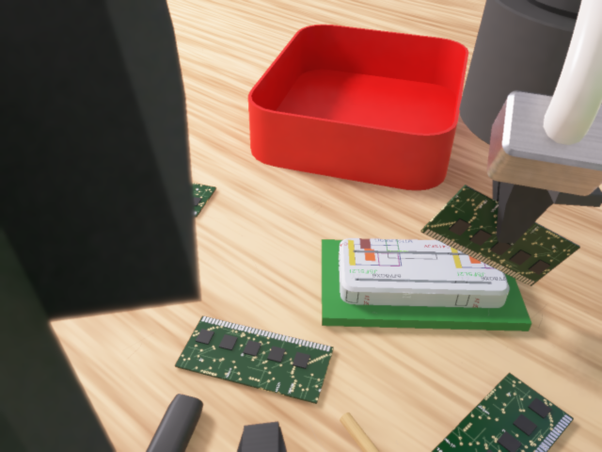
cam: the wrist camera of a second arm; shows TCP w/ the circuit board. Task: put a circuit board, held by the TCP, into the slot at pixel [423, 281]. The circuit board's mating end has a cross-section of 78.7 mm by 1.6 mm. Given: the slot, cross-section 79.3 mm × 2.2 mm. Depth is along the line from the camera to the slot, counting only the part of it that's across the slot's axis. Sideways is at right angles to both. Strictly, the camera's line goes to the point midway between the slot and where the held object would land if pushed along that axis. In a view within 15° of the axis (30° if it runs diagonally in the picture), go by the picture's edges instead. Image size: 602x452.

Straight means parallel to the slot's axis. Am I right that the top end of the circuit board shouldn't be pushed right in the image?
Yes
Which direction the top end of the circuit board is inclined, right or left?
It is inclined to the right.
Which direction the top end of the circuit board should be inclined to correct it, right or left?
It should be inclined to the left.
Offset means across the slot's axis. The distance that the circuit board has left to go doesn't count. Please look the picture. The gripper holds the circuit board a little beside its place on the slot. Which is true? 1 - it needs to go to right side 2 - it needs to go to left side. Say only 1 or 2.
2
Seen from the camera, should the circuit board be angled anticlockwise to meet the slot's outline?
Yes
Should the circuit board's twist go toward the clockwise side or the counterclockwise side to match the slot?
counterclockwise
